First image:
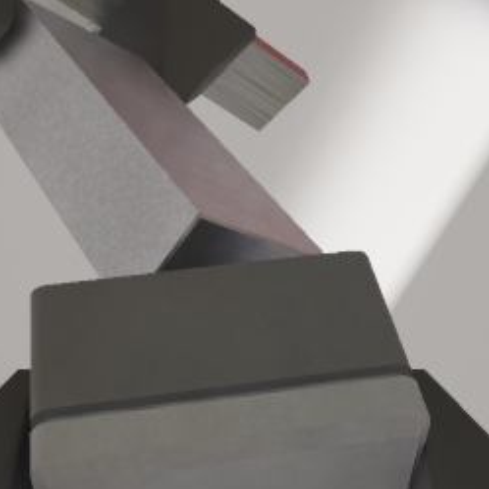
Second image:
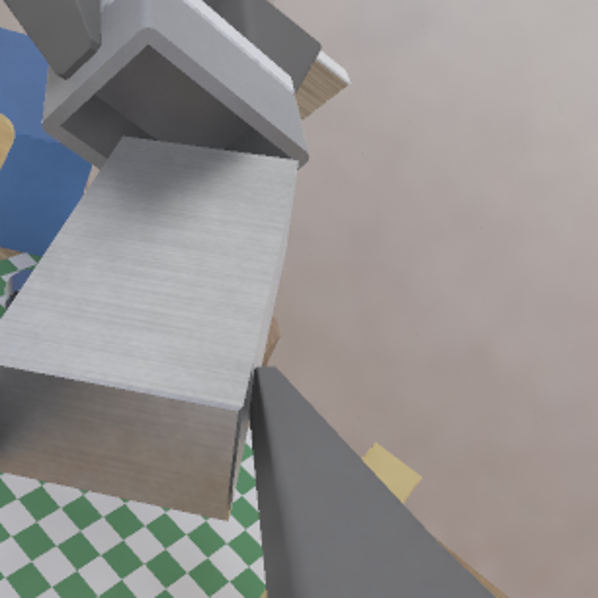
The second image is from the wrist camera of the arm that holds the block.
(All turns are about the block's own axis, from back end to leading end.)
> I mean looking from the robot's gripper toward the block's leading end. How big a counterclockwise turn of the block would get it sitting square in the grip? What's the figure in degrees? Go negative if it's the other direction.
1.9

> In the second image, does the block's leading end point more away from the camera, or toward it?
away
